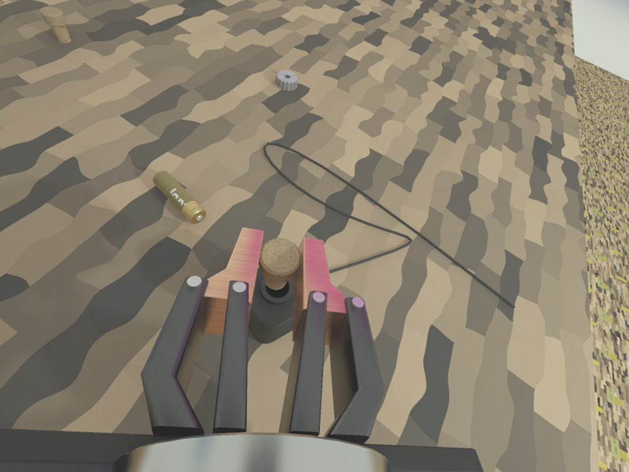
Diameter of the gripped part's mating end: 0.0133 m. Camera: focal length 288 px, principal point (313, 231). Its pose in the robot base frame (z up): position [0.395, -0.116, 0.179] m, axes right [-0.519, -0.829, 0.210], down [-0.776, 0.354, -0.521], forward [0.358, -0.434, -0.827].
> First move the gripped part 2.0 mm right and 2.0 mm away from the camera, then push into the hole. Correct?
Yes. It's already straight, so go ahead.
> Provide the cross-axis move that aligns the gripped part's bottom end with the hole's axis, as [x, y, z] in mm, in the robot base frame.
[0.1, -2.8, 0.0]
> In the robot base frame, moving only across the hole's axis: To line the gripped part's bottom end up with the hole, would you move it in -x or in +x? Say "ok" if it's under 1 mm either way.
ok
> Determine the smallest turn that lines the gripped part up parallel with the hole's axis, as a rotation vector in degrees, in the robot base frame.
[1, -1, 0]
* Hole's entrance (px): (277, 286)
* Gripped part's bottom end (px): (275, 279)
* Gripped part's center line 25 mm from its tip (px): (280, 257)
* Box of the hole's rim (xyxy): [265, 275, 289, 298]
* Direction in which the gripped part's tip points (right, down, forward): [-0.19, 0.52, 0.83]
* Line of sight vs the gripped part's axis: 23 degrees
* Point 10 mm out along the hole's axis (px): (279, 279)
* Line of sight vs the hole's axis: 22 degrees
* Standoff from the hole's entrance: 14.1 mm
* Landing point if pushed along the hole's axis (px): (273, 288)
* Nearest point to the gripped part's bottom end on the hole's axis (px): (280, 276)
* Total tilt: 1 degree
